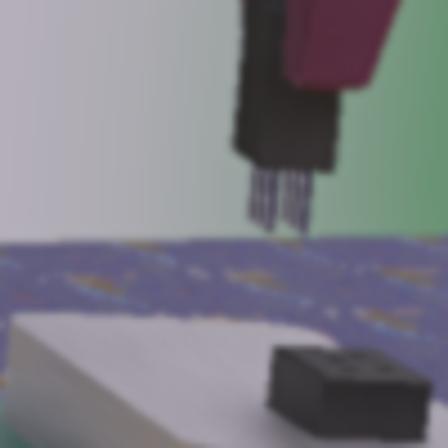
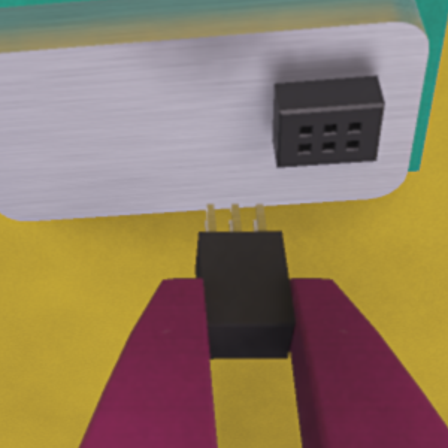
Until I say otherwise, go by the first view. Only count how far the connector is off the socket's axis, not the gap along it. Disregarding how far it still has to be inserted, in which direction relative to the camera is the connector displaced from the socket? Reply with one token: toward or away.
away
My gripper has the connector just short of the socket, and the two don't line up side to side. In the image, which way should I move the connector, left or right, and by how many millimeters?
Right, 8.9 mm
